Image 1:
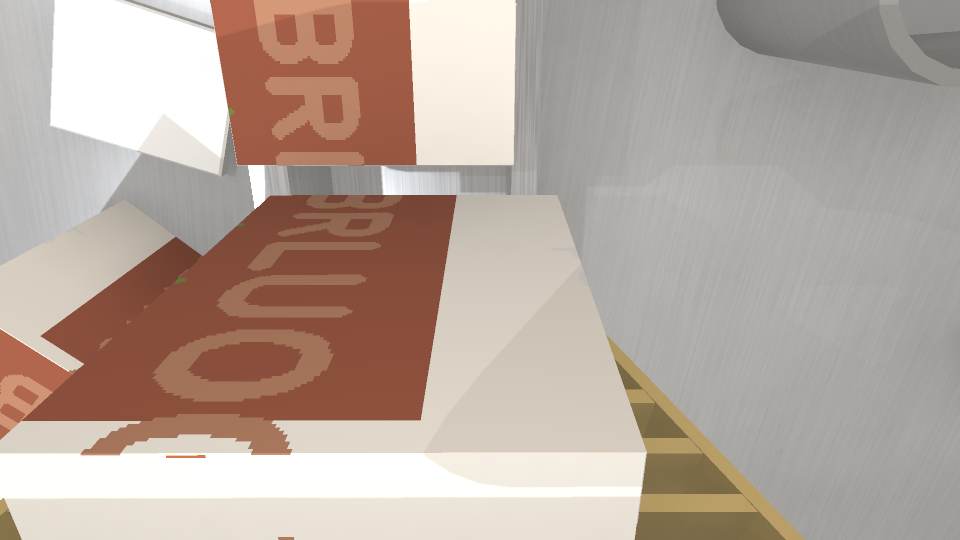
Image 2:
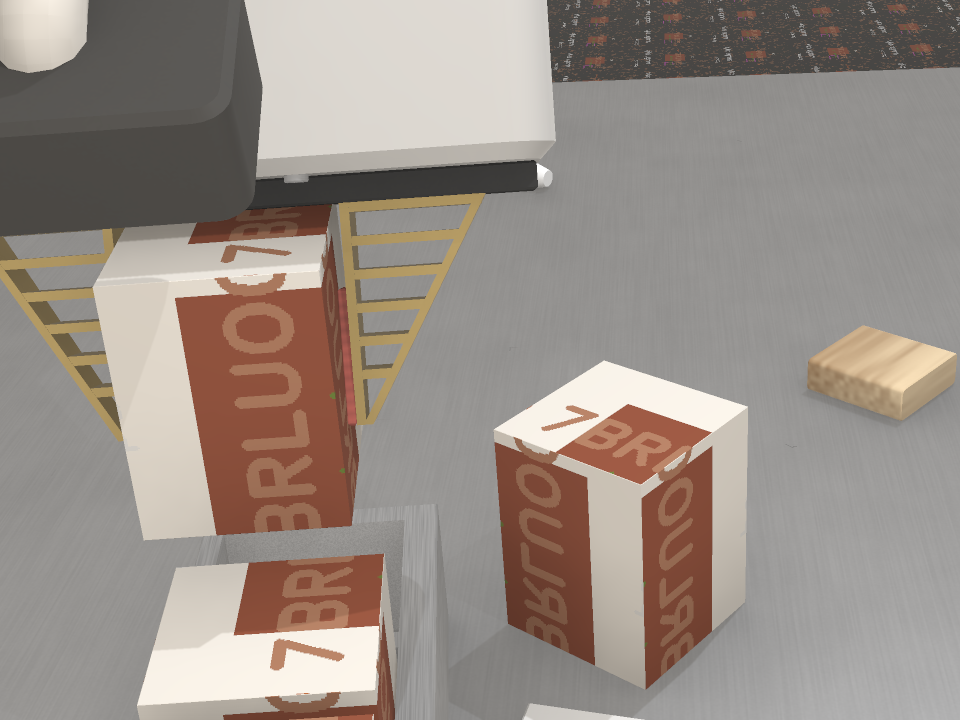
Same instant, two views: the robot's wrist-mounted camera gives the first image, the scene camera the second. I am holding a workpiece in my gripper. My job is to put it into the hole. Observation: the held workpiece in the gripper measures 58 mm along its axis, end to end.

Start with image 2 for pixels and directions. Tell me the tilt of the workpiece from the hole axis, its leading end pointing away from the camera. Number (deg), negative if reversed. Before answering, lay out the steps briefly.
If it were straight, the workpiece would be seen about 60° from end-on
It's seen about 60° from end-on
Its back end leans 60 - 60 = 0°
=> 0
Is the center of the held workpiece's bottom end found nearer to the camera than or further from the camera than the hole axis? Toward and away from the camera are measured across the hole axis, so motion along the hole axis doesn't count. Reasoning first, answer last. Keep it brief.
Image 2: leading end at (259, 479), hole at (306, 579)
Image 1: leading end at (420, 321), hole at (405, 269)
Let g be the gap along the axis, d the offset away from image 2's camera, and s the offset to the right in image 2
s ≈ -7.0 mm
In image 2 it looks 23.4 mm out along the axis: 0.82 g + 0.57 d + 0.01 s = 23.4
In image 1 it looks 7.5 mm out along the axis: 0.41 g + 0.79 d + 0.45 s = 7.5
Solving: g = 30.1 mm, d = -2.1 mm
=> Nearer
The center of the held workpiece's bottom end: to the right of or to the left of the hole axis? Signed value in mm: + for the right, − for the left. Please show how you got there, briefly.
Leading end at (259, 479), hole at (306, 579)
Gap along the axis ≈ 29.8 mm
Pushed straight in, it lands at (277, 589)
Its miss has a component of 30.4 px to the left
Scale that way ≈ 4.33 px/mm
Offset = 30.4 / 4.33 = 7.0 mm
=> -7.0
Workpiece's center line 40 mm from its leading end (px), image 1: (383, 499)
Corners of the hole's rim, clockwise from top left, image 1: (286, 165), (511, 165), (508, 359), (312, 359)
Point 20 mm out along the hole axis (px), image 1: (391, 311)
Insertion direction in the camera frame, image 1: [0.00, -0.40, 0.92]
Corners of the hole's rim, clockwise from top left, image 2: (223, 532), (404, 519), (399, 631), (196, 645)
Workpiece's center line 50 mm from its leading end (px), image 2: (227, 273)
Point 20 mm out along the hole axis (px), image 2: (295, 506)
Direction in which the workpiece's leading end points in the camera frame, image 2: [0.07, 0.89, 0.44]
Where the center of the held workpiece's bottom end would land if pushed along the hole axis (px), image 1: (435, 254)
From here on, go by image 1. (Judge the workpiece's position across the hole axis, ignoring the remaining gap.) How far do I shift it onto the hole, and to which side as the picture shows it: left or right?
5.3 mm to the left
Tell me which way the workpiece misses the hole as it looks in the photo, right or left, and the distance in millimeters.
Right, 5.3 millimeters
